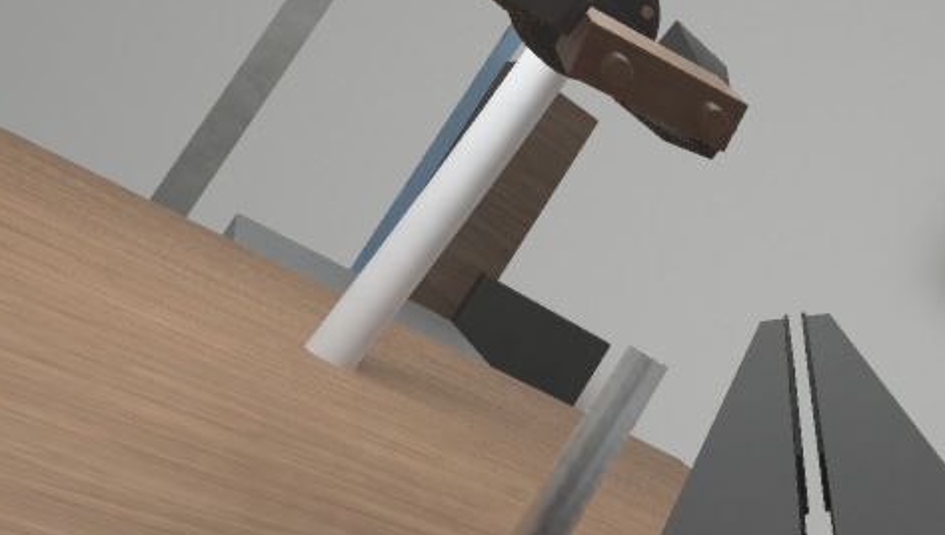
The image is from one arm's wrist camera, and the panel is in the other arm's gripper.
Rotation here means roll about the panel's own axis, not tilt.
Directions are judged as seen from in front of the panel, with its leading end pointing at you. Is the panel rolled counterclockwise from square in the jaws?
Yes
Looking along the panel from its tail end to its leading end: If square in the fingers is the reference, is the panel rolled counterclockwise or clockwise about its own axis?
Clockwise
